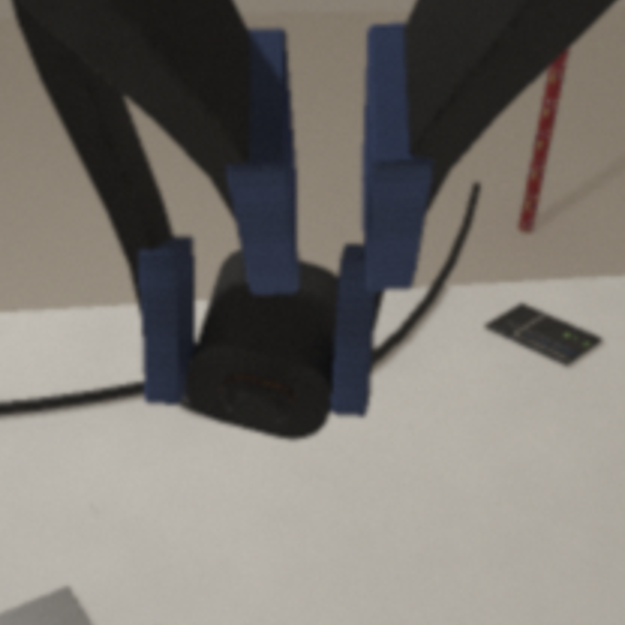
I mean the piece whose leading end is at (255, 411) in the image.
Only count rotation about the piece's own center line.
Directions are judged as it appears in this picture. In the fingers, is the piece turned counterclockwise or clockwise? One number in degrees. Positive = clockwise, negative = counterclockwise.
15
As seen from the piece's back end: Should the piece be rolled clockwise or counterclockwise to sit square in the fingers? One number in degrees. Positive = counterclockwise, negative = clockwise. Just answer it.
-15
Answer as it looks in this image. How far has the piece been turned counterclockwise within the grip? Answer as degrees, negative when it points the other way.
-15
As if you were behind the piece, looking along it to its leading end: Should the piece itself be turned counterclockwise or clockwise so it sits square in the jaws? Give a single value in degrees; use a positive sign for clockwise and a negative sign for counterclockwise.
15
